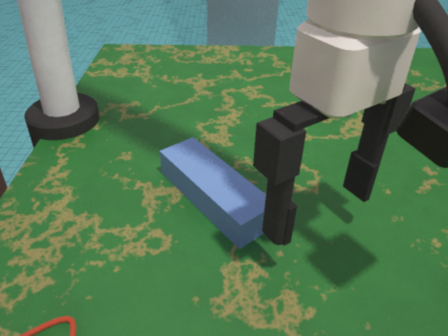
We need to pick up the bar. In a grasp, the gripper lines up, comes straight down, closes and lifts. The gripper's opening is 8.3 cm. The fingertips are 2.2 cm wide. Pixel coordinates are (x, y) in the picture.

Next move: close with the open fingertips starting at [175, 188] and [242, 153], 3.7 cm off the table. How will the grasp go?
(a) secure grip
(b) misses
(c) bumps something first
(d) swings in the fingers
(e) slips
b
